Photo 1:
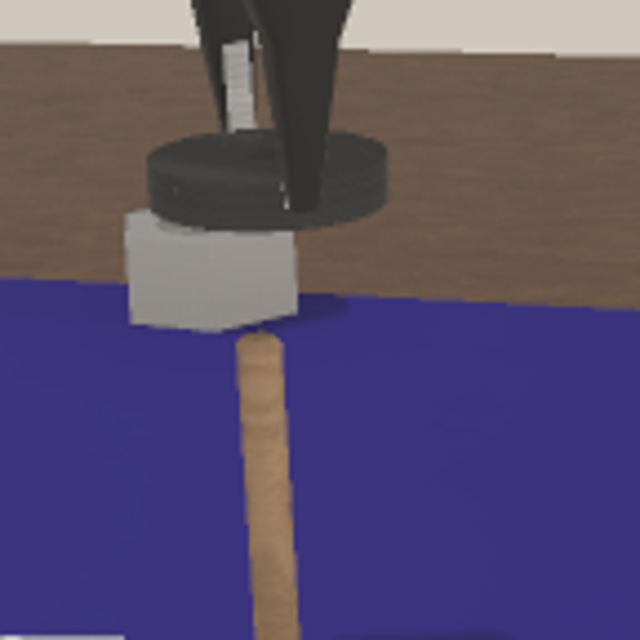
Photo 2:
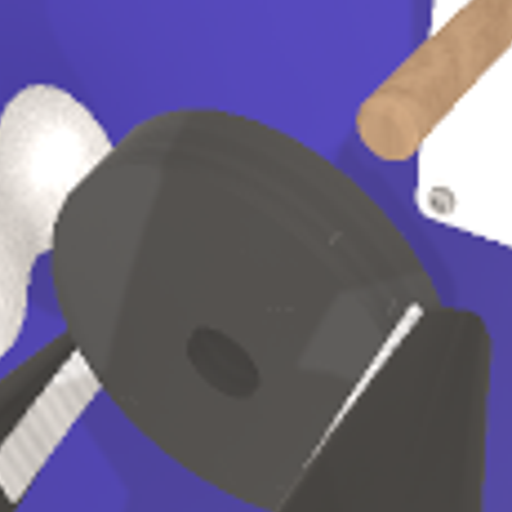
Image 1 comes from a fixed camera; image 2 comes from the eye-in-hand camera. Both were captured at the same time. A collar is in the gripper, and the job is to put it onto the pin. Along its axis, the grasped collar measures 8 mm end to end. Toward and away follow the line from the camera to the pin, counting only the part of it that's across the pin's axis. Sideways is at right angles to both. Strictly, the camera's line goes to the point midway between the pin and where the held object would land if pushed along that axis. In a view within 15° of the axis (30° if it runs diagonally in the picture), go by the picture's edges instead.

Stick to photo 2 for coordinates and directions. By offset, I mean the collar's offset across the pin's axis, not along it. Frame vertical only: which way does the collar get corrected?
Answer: Toward the top
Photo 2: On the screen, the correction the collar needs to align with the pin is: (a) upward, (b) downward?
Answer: (a) upward
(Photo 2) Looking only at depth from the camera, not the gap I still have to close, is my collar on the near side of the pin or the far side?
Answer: It's on the far side.
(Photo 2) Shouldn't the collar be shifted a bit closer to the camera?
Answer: Yes
